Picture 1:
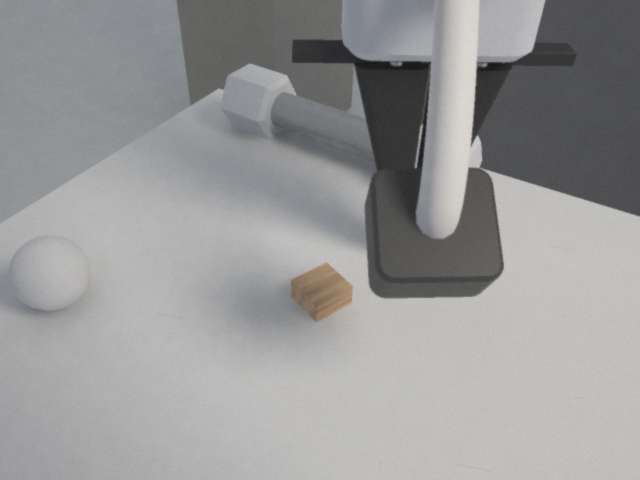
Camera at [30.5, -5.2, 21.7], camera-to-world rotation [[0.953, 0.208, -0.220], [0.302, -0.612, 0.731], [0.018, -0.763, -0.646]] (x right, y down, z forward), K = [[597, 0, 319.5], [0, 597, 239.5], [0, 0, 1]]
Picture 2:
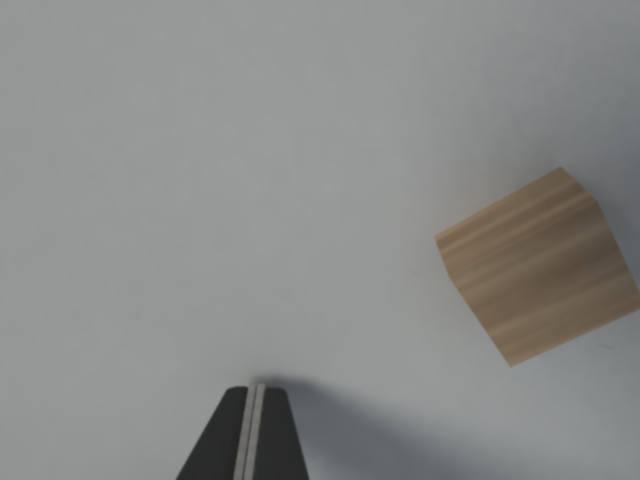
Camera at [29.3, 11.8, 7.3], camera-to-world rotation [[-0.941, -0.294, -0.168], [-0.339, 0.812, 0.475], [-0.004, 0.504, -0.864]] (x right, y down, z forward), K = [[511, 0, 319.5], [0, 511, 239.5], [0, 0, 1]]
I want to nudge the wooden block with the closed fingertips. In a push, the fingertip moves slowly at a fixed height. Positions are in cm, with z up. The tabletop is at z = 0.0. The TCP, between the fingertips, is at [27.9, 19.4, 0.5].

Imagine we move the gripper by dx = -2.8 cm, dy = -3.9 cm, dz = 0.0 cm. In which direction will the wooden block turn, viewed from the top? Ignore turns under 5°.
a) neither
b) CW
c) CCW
a
